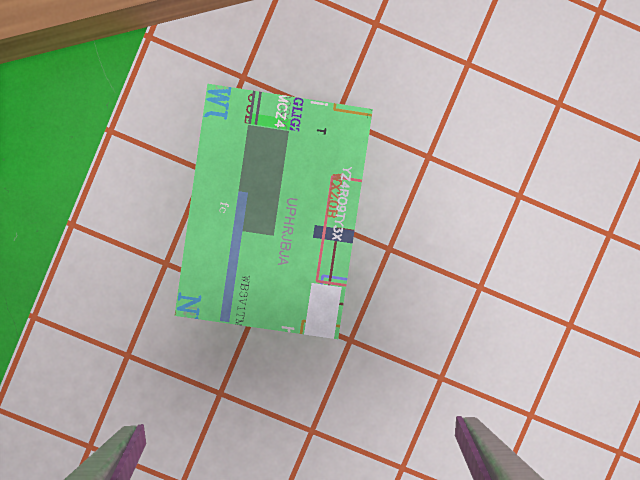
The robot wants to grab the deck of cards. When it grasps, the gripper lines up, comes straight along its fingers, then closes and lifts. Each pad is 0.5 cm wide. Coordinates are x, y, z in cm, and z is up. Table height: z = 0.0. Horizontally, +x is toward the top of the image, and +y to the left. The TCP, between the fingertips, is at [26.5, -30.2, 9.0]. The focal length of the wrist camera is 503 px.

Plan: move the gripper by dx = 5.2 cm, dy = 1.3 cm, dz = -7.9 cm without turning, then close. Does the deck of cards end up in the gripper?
Yes
